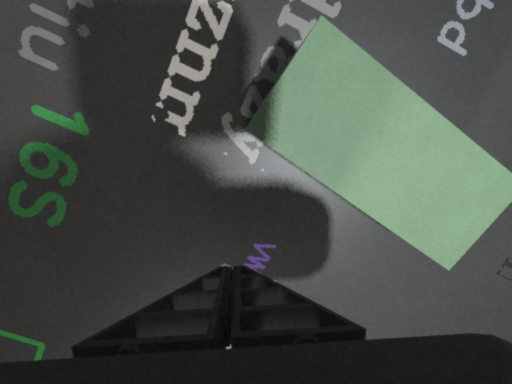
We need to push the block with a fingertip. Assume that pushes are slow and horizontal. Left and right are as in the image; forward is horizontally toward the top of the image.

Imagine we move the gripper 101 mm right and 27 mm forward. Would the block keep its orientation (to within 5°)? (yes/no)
no
